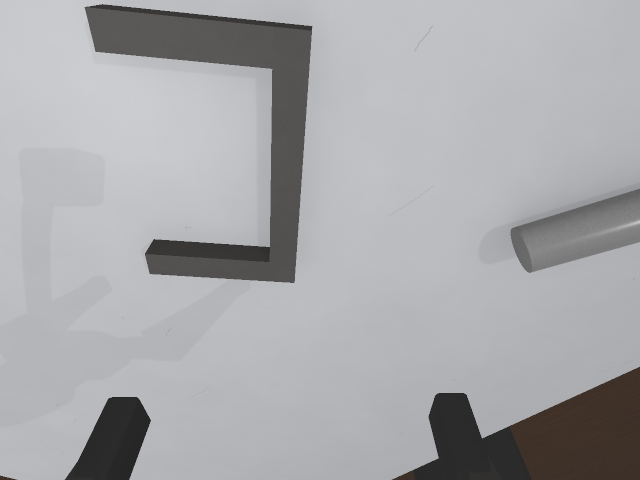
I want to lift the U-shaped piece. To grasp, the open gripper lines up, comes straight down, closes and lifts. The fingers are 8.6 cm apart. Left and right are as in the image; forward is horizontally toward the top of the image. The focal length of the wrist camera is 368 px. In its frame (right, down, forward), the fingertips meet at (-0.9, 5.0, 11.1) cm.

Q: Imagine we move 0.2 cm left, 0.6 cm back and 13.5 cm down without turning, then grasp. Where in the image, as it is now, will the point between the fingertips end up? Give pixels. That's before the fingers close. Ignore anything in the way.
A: (299, 199)

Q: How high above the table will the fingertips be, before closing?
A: 0.5 cm

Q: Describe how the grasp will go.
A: It's held firmly, and lifts cleanly.

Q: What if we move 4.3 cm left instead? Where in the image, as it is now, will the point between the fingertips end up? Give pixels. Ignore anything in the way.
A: (145, 408)

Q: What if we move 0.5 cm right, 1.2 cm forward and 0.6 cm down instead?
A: (304, 366)

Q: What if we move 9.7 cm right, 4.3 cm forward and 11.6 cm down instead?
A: (497, 131)

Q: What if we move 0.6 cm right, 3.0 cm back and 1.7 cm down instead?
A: (311, 405)

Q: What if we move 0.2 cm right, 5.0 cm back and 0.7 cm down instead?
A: (301, 458)

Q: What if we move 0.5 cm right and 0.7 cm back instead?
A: (305, 419)

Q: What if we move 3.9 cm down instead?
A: (294, 309)

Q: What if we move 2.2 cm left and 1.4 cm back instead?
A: (222, 431)
